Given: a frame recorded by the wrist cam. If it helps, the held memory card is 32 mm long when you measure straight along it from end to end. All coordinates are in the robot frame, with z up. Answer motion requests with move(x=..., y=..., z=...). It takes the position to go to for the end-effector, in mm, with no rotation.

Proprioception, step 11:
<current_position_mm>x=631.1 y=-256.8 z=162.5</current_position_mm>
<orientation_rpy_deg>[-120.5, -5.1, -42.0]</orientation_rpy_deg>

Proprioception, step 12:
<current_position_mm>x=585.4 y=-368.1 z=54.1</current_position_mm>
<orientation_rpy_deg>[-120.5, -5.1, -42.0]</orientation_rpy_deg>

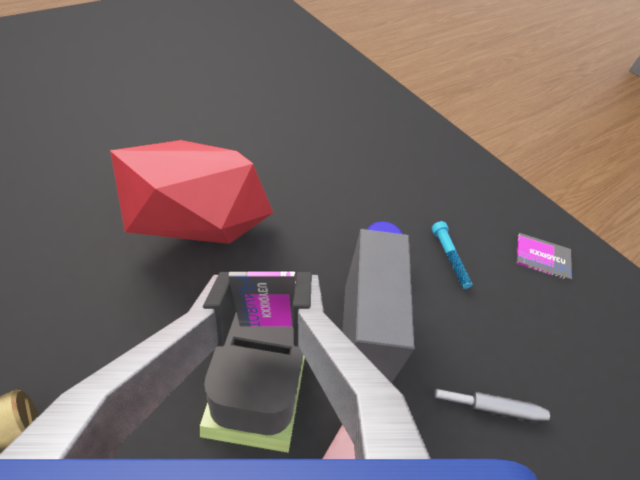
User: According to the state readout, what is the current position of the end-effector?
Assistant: x=585.4 y=-368.1 z=54.1
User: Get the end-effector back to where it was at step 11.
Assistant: move(x=631.1, y=-256.8, z=162.5)
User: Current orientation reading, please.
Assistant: [-120.5, -5.1, -42.0]
